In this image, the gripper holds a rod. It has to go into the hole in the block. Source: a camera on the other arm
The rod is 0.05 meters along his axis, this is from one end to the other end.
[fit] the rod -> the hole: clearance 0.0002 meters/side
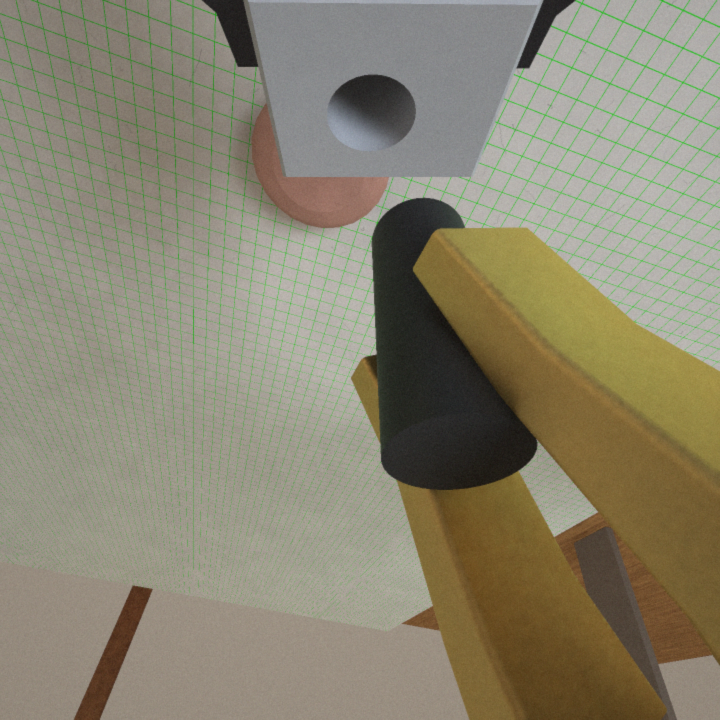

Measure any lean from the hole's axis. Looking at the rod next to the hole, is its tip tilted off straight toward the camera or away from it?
Its tip is tilted off away from the camera.

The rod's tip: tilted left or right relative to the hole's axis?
left

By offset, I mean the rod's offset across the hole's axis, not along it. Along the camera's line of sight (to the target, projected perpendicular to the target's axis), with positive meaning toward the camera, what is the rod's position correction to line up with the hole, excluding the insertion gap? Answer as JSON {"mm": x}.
{"mm": 3.9}

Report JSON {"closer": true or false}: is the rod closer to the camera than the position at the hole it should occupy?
{"closer": false}

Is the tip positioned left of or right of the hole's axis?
right

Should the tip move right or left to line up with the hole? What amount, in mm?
left, 8.9 mm

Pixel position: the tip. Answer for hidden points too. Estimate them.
(418, 242)

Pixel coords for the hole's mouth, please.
(371, 116)

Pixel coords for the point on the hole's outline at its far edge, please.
(374, 151)

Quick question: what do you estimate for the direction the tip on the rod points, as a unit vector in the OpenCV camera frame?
[0.00, -0.74, 0.67]

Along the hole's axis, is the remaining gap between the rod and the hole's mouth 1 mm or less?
no

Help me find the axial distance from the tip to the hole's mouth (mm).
30.7 mm

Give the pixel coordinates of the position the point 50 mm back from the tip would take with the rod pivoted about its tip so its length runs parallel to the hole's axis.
(434, 491)

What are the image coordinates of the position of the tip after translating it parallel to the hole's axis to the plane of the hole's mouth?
(410, 127)
